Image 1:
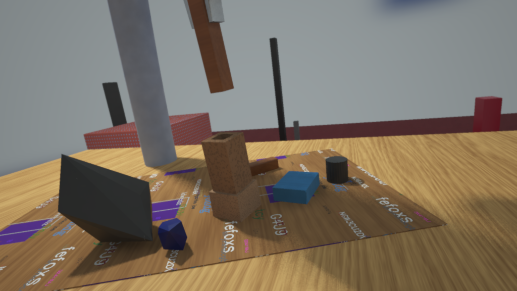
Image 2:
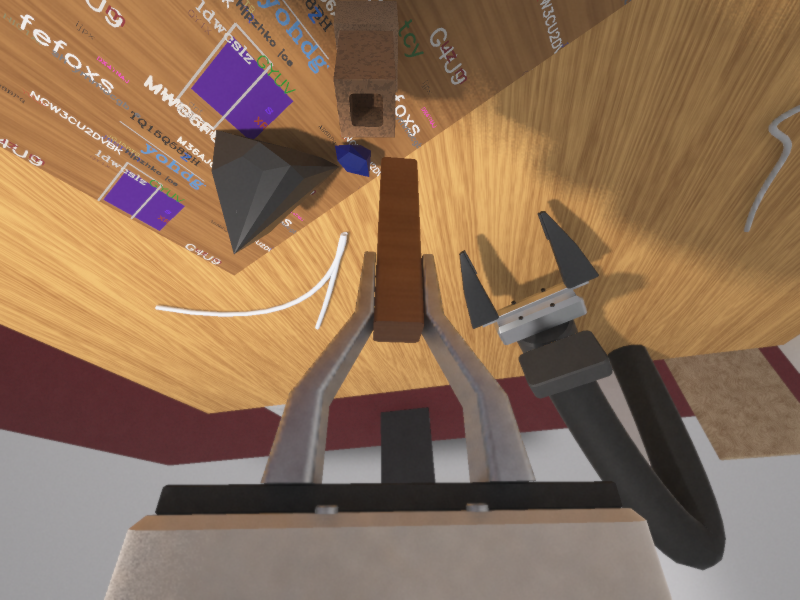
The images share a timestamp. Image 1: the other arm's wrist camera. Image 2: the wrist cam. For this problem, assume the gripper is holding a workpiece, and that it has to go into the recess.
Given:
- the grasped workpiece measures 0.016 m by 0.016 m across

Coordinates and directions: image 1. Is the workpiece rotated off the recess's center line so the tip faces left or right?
right

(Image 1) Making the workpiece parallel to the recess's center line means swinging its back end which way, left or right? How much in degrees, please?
right, 2 deg

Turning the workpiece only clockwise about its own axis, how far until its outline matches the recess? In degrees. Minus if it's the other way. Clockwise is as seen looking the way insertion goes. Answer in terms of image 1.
-3

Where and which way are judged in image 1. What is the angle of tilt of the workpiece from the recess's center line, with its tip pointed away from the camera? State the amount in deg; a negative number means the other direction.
-1

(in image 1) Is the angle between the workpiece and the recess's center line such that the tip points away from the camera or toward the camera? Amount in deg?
toward, 1 deg

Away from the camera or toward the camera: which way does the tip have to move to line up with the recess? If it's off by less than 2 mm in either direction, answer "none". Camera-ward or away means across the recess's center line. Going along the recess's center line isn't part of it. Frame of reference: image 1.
away

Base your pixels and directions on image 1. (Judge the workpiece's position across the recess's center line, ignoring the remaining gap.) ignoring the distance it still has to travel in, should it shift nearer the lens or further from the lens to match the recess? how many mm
further from the lens, 12 mm

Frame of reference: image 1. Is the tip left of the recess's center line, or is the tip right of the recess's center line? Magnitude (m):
right, 0.009 m

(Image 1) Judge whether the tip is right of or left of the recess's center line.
right
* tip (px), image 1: (222, 90)
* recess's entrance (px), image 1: (222, 136)
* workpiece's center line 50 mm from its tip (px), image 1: (207, 29)
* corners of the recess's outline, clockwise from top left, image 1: (210, 139), (221, 133), (234, 134), (223, 139)
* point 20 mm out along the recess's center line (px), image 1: (217, 116)
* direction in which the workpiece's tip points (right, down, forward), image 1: [0.20, 0.94, 0.29]
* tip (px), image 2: (398, 173)
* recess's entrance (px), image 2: (366, 110)
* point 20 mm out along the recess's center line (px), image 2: (366, 134)
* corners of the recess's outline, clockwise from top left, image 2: (348, 93), (382, 93), (383, 126), (351, 126)
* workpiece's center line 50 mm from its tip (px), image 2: (397, 261)
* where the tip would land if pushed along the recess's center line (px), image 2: (395, 118)
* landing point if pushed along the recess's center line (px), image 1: (232, 138)
